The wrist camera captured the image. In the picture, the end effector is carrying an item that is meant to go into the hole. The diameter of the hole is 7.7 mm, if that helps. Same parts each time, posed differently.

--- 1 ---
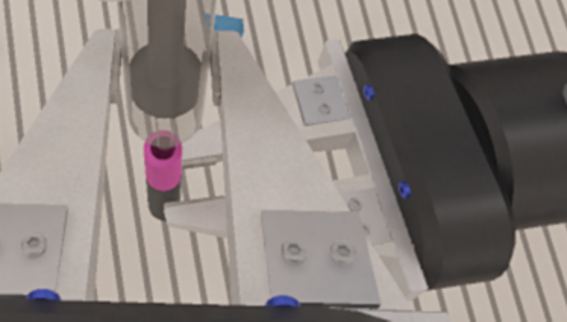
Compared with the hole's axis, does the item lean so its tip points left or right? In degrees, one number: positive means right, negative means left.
-1
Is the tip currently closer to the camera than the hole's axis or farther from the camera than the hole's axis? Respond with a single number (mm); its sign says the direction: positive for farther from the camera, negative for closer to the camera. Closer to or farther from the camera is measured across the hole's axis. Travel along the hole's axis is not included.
1.4
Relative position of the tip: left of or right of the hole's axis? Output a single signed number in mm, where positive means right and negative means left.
0.6
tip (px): [164, 142]

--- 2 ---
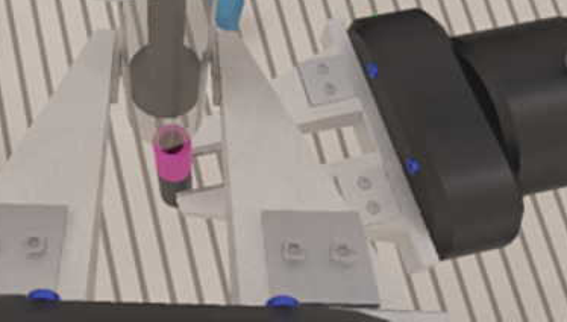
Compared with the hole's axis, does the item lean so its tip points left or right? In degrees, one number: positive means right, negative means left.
-3
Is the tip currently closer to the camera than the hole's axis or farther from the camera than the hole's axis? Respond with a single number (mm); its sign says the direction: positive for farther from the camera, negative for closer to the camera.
-0.3
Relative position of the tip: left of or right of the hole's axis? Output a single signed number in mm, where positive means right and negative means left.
-2.1
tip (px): [164, 142]

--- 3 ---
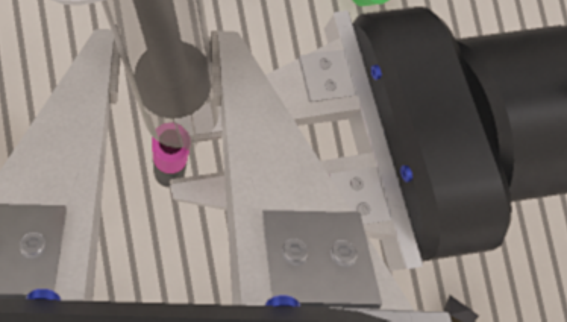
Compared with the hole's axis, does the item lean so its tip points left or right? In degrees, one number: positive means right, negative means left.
7
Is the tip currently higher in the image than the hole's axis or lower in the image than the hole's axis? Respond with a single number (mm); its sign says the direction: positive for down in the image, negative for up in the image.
0.7
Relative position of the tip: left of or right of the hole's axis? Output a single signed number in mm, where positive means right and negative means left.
5.4
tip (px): [189, 142]

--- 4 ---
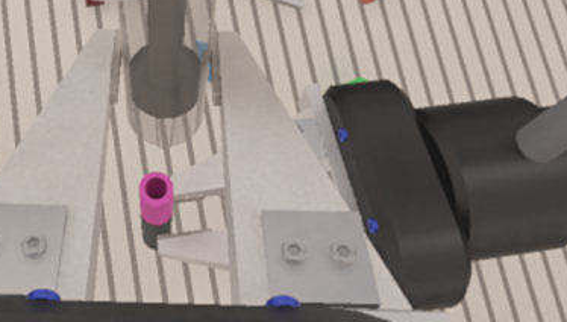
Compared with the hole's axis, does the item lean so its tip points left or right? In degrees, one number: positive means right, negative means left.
0
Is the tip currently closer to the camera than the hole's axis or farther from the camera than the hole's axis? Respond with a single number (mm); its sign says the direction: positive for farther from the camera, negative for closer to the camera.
2.7
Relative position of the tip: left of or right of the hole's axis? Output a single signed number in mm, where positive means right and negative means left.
2.7
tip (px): [164, 142]

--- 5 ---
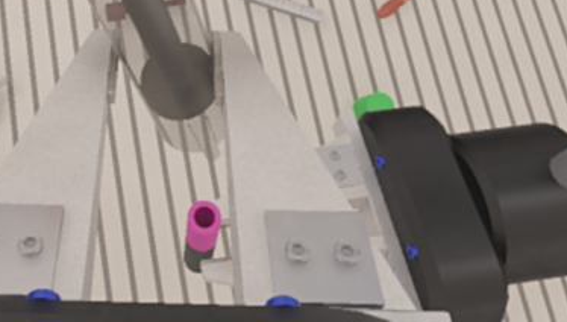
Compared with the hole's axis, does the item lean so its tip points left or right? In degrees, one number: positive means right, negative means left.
16
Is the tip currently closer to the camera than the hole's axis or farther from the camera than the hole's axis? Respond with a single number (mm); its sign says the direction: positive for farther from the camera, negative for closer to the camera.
3.2
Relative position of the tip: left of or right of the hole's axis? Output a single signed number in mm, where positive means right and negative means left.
-0.6
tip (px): [212, 153]

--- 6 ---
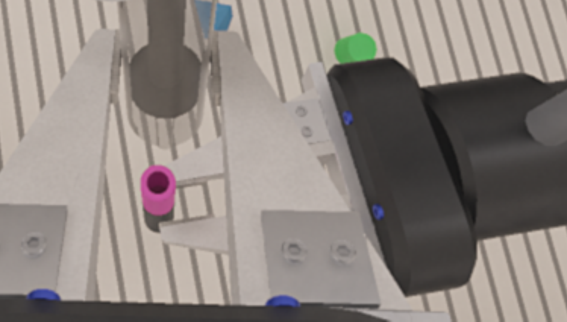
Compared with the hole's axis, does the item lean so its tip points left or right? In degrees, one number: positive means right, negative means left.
0
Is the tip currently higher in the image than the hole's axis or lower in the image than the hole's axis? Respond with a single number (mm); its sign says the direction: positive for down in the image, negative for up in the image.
-5.5
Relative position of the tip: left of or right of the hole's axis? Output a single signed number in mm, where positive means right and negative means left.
2.2
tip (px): [164, 142]

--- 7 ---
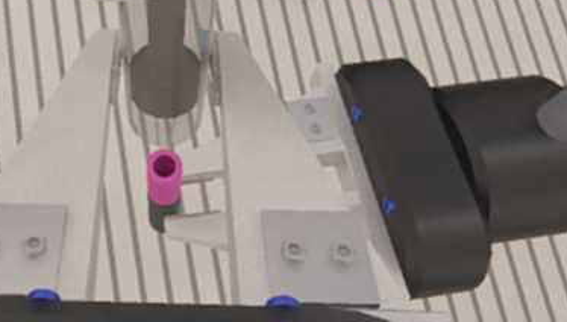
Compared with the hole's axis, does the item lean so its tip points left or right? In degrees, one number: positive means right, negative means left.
0
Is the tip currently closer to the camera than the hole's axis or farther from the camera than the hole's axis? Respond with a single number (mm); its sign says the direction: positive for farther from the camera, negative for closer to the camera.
0.0
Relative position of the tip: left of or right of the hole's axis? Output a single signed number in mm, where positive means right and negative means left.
0.0
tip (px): [164, 142]

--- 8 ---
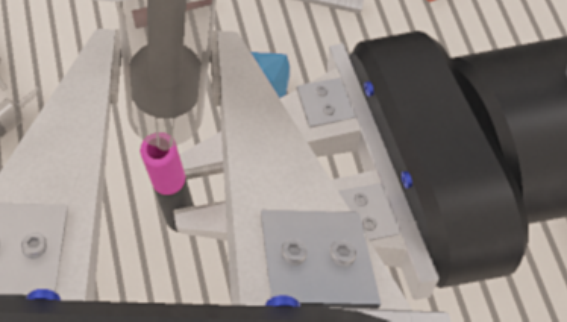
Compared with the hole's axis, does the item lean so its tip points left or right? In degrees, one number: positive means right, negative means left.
-7
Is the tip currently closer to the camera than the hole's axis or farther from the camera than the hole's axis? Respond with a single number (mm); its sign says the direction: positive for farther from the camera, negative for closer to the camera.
-4.1
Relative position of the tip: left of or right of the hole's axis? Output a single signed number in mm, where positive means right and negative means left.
2.5
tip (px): [164, 142]
